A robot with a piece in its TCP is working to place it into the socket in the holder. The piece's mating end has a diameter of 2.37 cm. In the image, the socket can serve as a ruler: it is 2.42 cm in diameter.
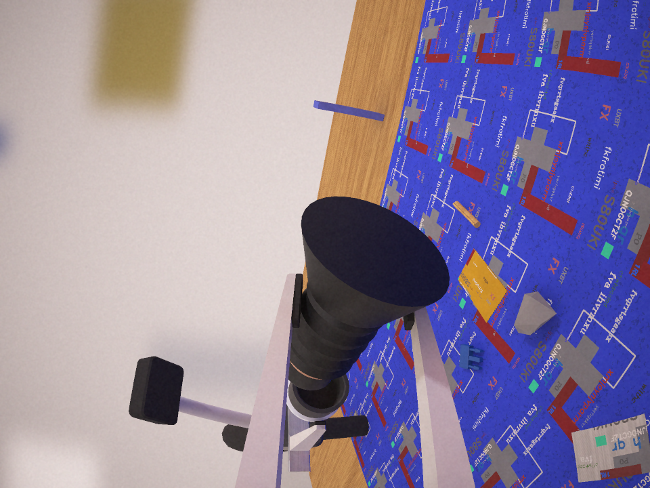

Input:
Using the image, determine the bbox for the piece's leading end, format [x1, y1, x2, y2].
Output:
[282, 346, 331, 390]
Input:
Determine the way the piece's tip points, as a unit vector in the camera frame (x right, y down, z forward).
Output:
[-0.34, 0.75, 0.57]
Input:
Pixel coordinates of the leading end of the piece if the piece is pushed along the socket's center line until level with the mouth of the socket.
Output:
(298, 381)
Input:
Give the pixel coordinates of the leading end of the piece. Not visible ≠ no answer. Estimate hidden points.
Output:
(307, 367)
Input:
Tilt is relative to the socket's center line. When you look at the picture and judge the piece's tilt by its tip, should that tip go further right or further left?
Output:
The tip should go further right.
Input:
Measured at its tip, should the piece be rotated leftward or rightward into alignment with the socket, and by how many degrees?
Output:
Rightward, 8.3°
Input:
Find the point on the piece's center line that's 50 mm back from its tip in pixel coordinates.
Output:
(352, 291)
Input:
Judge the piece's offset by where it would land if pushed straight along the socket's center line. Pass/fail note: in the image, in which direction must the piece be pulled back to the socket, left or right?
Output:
Right
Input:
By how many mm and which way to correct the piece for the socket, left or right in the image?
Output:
11.5 mm right
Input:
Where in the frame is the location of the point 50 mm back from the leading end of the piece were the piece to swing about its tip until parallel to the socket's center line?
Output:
(334, 323)
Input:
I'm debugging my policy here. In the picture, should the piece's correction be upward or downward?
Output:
Downward
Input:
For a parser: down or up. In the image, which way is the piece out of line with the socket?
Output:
up
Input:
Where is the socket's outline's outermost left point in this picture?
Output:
(297, 383)
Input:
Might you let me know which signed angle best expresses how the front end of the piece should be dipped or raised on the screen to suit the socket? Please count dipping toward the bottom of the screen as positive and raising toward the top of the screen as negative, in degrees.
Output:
-15.9°
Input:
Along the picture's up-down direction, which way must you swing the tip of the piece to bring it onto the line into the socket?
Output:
Upward
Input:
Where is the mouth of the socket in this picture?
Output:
(321, 385)
